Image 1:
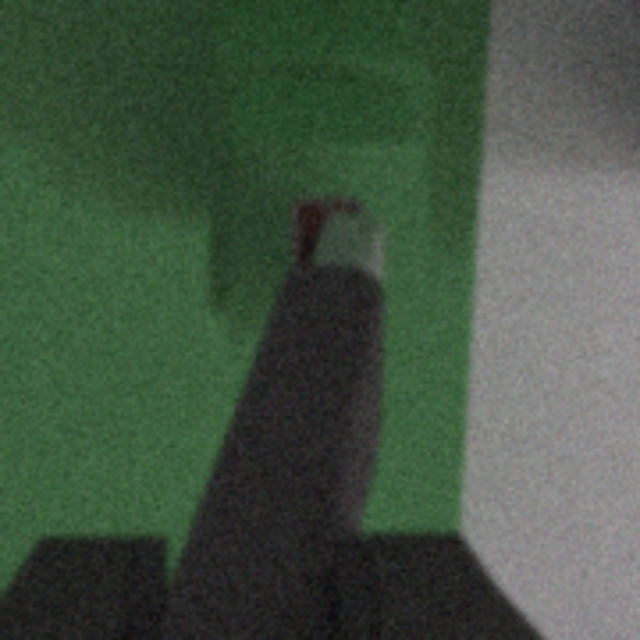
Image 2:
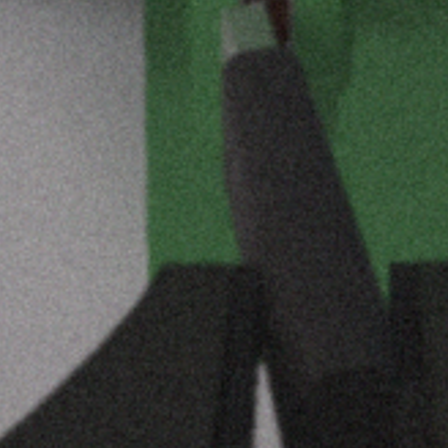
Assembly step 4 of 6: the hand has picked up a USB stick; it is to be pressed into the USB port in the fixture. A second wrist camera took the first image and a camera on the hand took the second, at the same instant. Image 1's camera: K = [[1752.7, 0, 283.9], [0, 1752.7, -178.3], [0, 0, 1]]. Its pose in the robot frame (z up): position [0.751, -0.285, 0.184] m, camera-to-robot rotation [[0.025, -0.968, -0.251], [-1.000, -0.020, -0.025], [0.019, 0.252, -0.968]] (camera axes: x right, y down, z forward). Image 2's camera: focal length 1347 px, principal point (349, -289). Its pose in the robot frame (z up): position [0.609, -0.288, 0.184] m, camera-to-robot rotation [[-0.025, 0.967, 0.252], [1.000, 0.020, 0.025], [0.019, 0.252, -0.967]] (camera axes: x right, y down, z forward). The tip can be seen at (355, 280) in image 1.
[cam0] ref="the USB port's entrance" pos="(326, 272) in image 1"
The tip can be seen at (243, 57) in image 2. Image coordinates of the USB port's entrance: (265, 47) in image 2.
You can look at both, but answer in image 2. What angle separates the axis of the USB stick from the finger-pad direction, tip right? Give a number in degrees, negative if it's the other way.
-11.4

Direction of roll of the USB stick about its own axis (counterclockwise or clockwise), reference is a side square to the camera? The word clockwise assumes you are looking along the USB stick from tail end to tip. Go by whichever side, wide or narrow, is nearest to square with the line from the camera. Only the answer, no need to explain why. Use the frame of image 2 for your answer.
Clockwise

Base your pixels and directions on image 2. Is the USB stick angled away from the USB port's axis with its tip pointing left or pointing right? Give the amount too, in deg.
Left, 11.4°

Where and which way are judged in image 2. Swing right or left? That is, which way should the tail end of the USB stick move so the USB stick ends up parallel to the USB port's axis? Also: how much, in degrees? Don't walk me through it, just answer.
Left, 11.4°

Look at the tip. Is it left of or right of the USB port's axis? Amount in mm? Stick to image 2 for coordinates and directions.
Left, 2.3 mm

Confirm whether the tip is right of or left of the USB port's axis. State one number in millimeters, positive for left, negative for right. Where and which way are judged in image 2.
2.3
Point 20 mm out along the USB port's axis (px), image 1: (338, 413)
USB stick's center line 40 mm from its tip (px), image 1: (260, 605)
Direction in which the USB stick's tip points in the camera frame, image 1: [0.18, -0.23, 0.96]
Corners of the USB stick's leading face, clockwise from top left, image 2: (221, 7), (264, 2), (265, 105), (223, 110)
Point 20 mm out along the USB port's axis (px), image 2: (256, 155)
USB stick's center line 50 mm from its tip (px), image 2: (344, 418)
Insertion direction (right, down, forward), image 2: [-0.02, -0.25, 0.97]
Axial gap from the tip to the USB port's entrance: 1.7 mm
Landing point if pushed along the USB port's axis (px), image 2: (244, 49)
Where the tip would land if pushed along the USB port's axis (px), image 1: (354, 270)
